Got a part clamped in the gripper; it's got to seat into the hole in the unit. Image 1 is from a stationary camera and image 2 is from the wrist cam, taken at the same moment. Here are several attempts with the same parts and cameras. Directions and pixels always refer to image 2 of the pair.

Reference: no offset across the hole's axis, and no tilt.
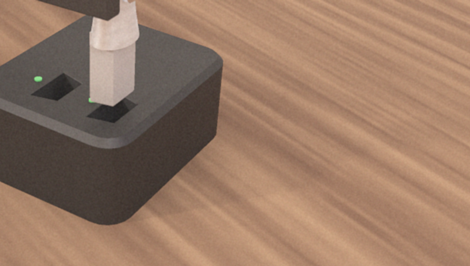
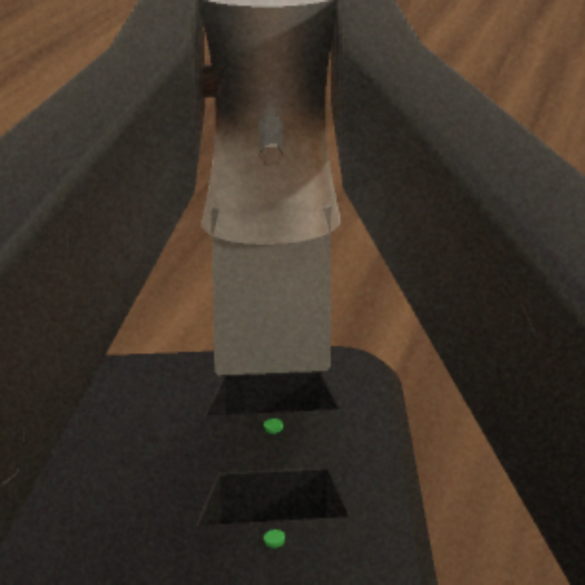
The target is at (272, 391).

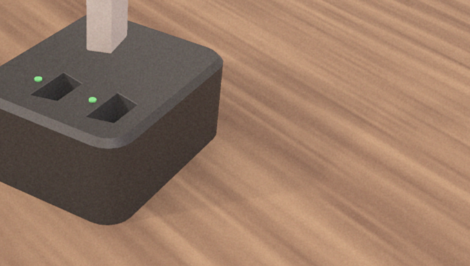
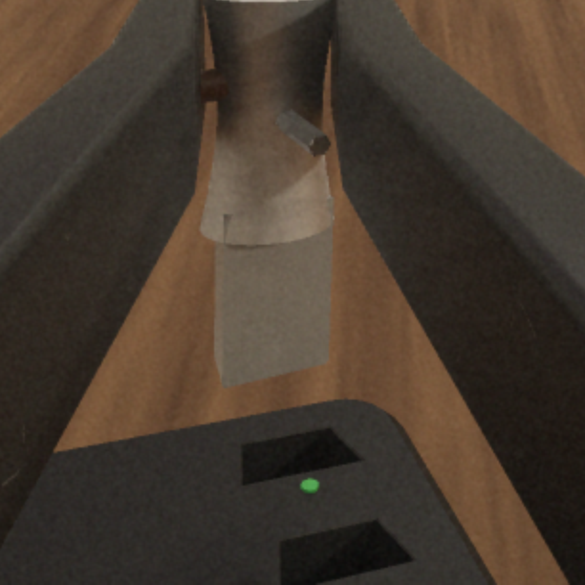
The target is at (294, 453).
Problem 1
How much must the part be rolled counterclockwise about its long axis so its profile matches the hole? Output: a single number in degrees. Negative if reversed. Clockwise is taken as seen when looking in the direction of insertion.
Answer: -9

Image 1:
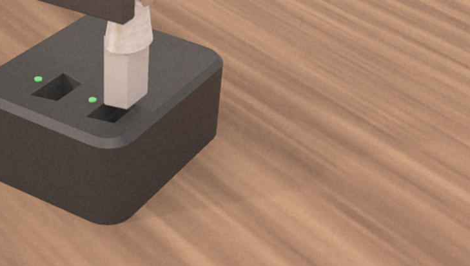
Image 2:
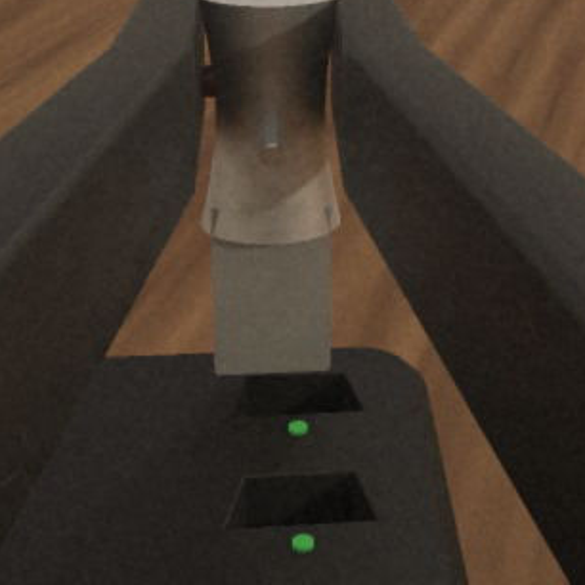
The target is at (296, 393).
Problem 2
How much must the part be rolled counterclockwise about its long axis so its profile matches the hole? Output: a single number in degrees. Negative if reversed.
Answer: 0

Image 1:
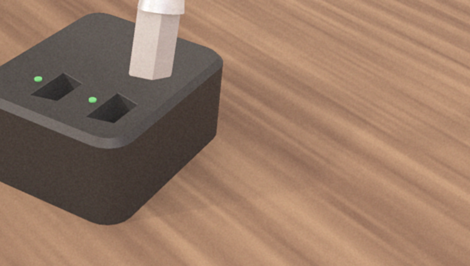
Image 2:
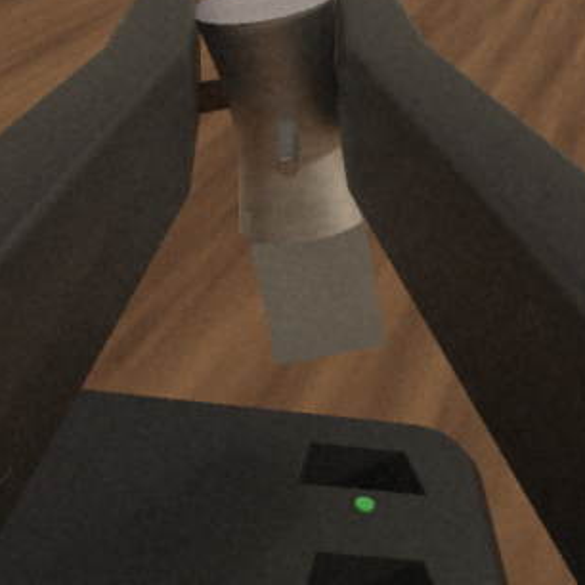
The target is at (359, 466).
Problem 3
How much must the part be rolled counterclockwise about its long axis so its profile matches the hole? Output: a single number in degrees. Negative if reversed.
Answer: 0

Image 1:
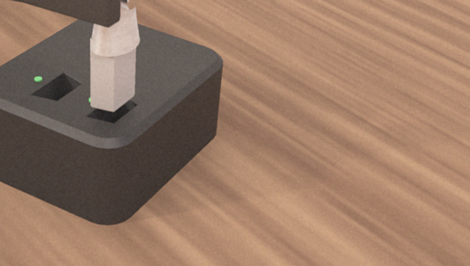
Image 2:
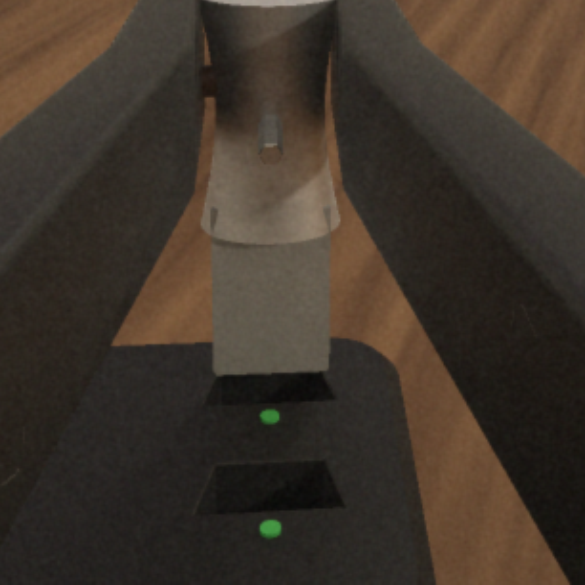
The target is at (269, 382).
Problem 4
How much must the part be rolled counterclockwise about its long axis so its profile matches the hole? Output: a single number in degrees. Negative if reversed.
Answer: 0

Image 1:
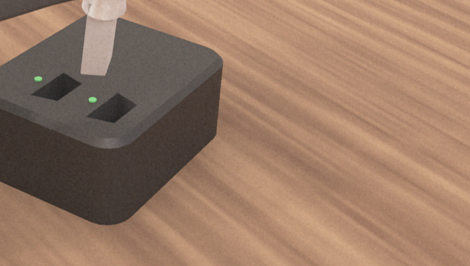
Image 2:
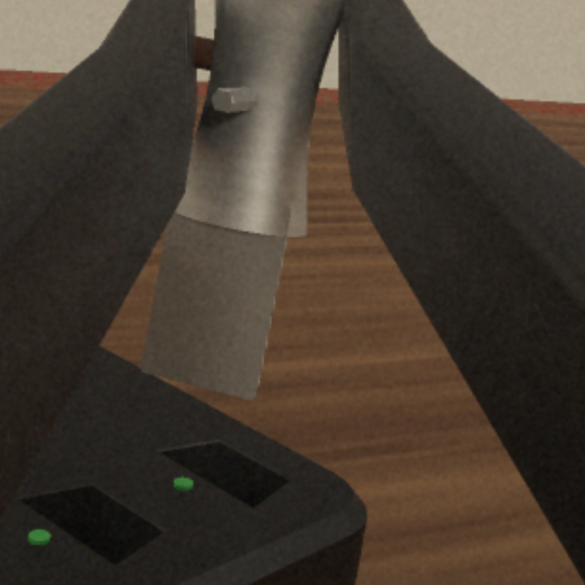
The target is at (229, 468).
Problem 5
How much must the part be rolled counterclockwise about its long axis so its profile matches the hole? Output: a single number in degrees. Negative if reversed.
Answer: -25
